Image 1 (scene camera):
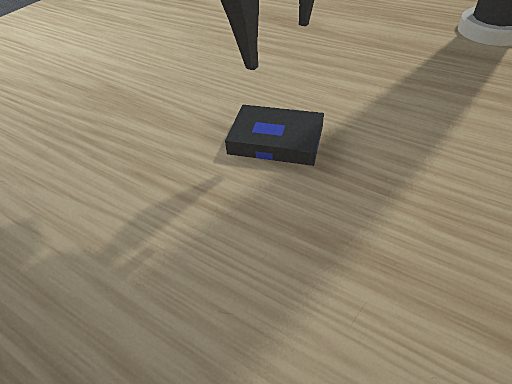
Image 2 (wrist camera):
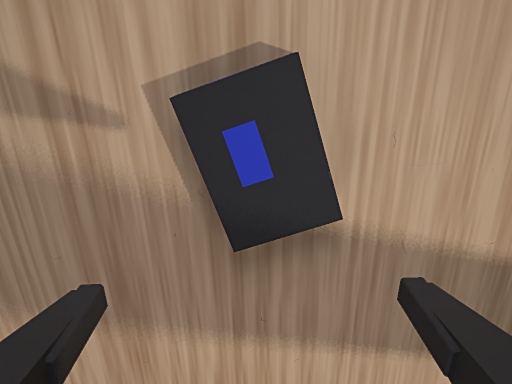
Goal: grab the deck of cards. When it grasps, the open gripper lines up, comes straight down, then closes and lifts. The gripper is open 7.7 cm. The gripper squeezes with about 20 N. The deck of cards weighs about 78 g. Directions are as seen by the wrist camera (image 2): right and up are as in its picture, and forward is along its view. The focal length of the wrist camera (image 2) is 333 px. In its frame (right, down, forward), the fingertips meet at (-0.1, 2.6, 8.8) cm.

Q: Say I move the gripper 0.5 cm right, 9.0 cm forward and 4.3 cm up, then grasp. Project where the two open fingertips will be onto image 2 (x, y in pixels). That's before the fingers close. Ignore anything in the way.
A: (191, 162) and (335, 159)

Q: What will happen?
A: It's held firmly, and lifts cleanly.

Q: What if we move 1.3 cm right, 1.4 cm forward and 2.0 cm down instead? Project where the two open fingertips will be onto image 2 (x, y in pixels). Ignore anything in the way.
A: (170, 347) and (421, 341)

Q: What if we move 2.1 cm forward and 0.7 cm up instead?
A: (136, 252) and (371, 247)

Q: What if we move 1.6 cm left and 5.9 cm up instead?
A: (47, 69) and (339, 65)

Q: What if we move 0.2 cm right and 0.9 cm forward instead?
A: (127, 285) and (393, 280)

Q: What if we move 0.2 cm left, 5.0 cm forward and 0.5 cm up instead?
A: (156, 246) and (342, 242)

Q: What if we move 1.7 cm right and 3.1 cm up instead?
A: (170, 178) and (461, 173)

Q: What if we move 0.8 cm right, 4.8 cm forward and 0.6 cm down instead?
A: (178, 274) and (366, 270)
